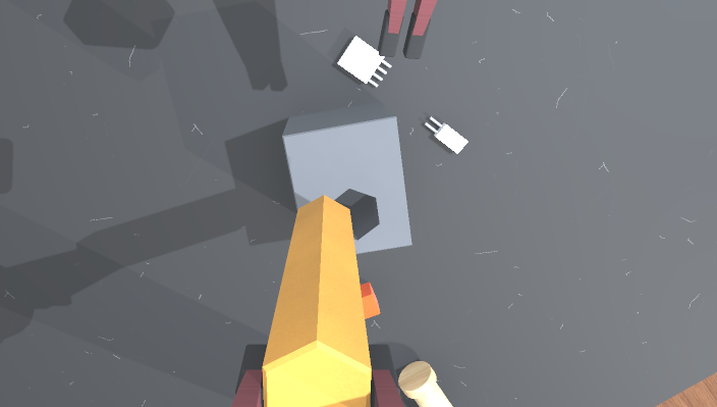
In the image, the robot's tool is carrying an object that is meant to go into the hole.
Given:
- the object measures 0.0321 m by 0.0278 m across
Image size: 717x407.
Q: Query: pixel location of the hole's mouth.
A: (353, 214)
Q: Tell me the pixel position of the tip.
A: (323, 222)
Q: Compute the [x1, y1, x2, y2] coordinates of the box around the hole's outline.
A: [327, 189, 379, 239]
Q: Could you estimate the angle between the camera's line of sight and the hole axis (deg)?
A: 21.8°
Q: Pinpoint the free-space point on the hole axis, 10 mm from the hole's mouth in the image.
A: (354, 221)
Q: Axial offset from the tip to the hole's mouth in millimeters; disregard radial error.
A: 23.1 mm
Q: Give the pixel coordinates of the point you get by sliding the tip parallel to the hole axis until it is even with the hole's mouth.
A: (323, 207)
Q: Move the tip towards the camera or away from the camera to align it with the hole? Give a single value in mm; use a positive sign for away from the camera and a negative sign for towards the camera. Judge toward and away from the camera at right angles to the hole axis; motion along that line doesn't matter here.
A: 6.9
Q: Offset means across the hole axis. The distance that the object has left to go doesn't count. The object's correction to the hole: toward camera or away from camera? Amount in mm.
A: Away from camera, 6.9 mm.
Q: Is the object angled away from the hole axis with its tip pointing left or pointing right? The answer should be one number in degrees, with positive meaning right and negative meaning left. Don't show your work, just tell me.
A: 1.2
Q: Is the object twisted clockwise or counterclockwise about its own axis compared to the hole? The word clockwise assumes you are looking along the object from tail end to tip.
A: clockwise
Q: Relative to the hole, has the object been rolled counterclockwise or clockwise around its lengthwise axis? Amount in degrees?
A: clockwise, 10.0°
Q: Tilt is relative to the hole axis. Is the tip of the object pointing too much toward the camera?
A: No
